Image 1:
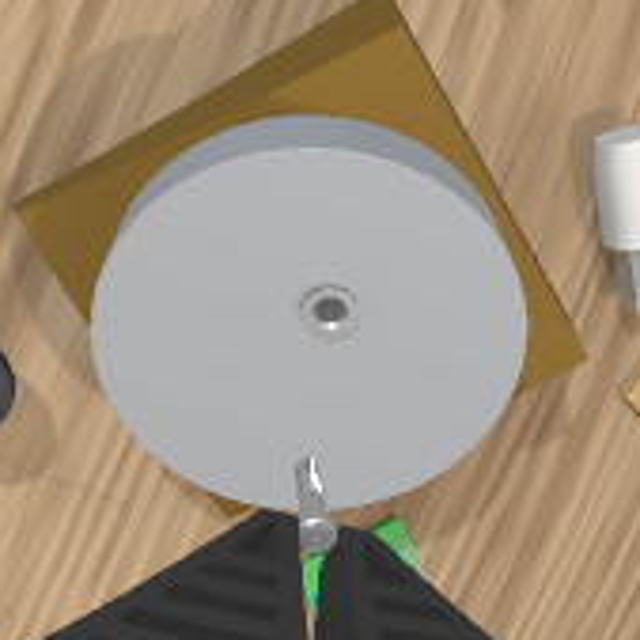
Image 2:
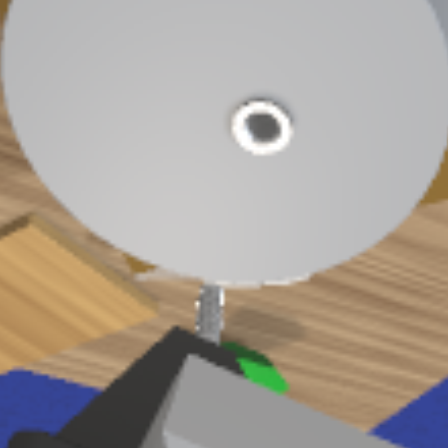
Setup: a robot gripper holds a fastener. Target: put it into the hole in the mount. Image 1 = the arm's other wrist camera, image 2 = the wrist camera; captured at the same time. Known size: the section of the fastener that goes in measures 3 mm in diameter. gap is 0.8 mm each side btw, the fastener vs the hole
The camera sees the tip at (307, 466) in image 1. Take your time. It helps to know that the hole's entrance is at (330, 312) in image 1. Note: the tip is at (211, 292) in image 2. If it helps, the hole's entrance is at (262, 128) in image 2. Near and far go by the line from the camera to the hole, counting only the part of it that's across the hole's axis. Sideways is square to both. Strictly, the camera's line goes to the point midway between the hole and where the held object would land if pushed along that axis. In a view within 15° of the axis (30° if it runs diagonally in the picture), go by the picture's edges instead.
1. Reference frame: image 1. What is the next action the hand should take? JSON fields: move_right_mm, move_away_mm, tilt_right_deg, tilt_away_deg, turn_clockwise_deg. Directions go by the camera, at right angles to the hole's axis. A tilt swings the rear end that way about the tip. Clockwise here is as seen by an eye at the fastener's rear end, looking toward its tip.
{"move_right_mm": 3.4, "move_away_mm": 1.1, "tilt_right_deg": -3, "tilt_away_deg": 7, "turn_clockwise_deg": 0}
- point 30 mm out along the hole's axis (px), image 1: (334, 417)
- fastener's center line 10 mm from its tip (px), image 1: (312, 508)
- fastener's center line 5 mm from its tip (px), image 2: (208, 321)
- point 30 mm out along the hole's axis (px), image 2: (221, 250)
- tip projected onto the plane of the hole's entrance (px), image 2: (271, 109)
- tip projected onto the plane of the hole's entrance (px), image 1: (307, 307)
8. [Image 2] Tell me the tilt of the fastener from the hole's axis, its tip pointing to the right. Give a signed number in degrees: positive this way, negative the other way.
-8
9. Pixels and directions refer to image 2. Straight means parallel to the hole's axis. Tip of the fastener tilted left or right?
Left
